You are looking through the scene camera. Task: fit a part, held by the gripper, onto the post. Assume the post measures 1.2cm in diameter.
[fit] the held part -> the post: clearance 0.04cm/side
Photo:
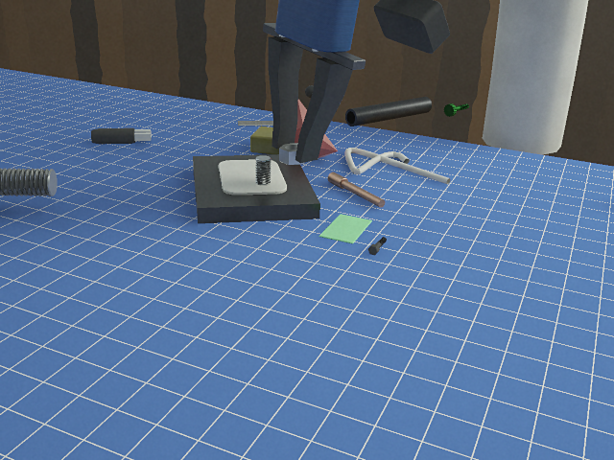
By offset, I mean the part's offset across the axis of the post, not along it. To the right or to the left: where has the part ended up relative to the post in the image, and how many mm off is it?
To the right, 23.0 mm

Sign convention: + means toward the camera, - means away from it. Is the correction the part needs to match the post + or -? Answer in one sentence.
The correction is -.
